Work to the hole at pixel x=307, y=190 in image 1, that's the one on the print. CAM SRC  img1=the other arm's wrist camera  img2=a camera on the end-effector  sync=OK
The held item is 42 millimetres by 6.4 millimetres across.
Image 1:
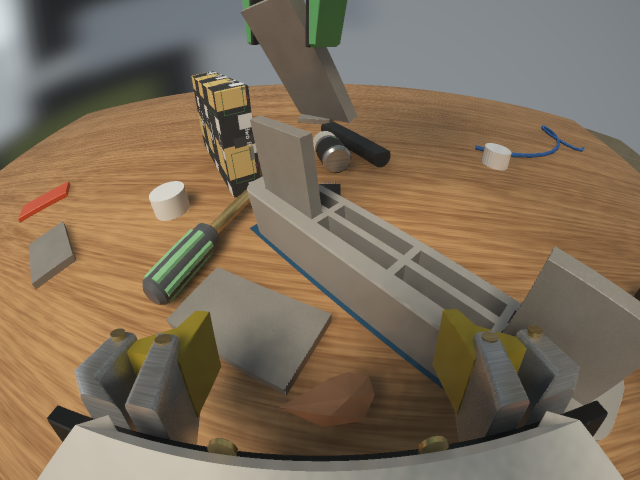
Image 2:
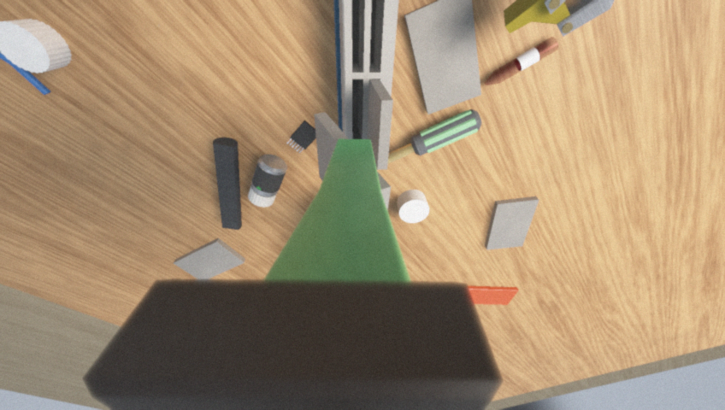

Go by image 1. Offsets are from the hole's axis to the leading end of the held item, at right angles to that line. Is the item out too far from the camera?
Yes
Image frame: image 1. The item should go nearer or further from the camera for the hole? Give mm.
Nearer, 21.5 mm.
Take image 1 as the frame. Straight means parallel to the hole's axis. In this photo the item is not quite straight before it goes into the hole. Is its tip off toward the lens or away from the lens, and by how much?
Away from the lens, 8°
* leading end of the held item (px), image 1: [326, 114]
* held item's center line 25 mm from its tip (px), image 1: [307, 76]
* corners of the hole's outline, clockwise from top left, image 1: [279, 179], [289, 174], [339, 202], [328, 208]
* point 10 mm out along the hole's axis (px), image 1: [305, 174]
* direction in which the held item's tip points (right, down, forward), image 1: [0.38, 0.54, 0.75]
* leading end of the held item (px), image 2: [321, 146]
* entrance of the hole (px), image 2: [357, 112]
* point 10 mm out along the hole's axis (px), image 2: [359, 117]
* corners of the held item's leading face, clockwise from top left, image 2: [314, 113], [325, 112], [328, 173], [319, 176]
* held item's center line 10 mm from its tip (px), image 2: [328, 155]
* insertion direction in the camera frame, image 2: [-0.12, -0.62, 0.78]
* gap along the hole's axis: 3.42 cm
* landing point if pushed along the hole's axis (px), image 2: [321, 124]
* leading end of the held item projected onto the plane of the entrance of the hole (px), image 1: [331, 167]
